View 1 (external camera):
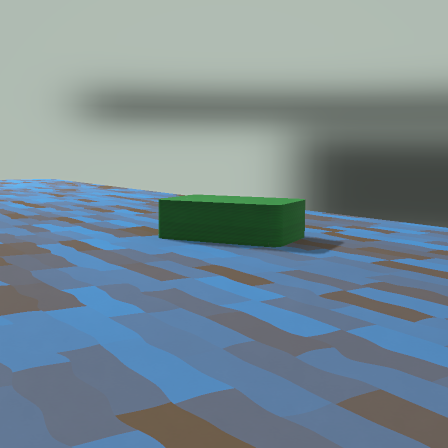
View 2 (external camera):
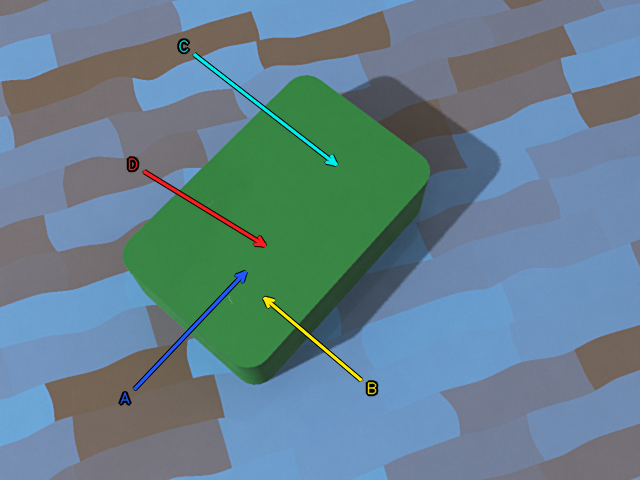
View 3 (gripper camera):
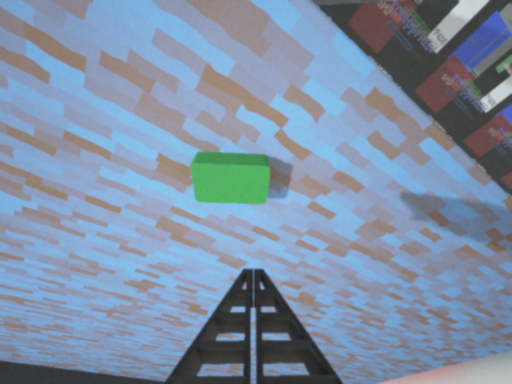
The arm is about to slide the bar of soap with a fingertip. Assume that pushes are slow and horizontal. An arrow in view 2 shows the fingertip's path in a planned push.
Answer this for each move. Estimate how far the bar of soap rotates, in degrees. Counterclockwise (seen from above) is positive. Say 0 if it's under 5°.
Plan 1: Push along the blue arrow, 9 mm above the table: 0
